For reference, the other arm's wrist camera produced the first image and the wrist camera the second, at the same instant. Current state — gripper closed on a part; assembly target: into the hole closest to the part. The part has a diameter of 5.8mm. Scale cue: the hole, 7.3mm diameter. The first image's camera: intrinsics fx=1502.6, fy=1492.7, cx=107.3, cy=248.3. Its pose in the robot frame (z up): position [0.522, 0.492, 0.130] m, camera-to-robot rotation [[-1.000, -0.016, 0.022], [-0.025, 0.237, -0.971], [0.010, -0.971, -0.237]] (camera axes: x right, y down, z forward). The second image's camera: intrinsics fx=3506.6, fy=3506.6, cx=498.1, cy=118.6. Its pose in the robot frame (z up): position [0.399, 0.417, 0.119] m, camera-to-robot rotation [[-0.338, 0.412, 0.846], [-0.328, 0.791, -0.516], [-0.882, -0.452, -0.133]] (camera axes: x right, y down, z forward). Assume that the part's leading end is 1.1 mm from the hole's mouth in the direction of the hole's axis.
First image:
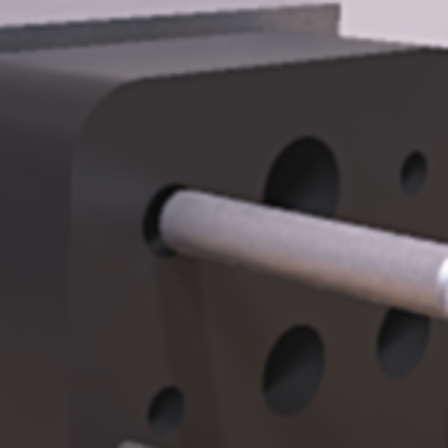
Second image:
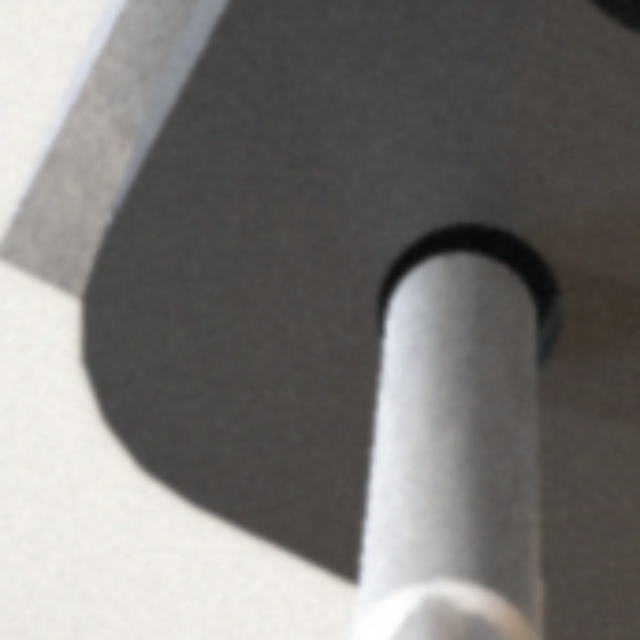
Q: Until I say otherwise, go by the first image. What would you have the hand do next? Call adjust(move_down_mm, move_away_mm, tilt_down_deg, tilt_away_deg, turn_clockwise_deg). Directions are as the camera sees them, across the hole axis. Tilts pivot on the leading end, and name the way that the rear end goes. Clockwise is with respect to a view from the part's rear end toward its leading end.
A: adjust(0.3, 0.1, 0, 0, 0)
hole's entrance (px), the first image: (170, 221)
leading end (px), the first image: (178, 220)
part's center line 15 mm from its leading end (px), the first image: (299, 248)
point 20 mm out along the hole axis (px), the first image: (334, 260)
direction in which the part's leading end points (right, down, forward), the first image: [-0.67, -0.18, 0.72]
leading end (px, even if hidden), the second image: (462, 318)
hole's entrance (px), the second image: (470, 311)
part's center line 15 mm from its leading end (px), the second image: (456, 464)
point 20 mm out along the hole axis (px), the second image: (464, 511)
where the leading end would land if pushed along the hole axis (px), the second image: (462, 309)
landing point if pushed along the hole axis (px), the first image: (169, 218)
